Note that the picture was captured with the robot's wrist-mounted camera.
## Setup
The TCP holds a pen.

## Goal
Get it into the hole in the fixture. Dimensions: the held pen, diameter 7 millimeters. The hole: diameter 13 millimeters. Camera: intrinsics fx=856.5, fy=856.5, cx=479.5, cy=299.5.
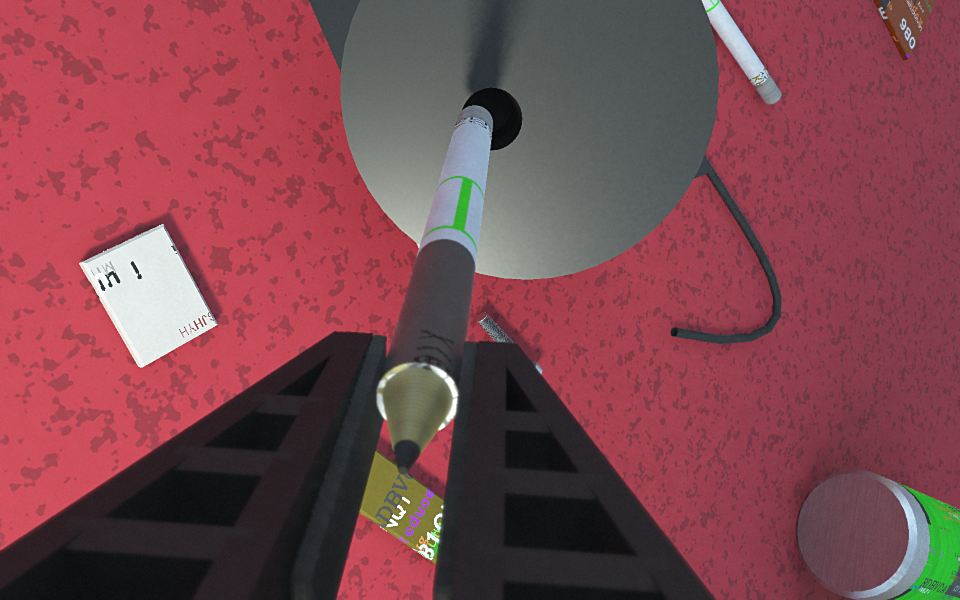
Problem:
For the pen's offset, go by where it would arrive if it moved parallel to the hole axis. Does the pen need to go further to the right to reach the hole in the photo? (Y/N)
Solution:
Y
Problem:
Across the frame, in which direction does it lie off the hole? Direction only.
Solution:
left
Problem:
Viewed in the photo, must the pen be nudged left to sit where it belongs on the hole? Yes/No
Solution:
No
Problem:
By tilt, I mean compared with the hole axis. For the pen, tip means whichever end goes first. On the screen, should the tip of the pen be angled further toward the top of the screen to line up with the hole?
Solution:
No
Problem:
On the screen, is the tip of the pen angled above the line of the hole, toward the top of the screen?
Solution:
Yes
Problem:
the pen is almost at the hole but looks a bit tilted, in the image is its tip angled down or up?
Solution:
its tip is angled up.
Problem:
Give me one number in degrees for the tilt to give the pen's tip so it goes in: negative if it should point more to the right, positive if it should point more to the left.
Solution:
+3.5°
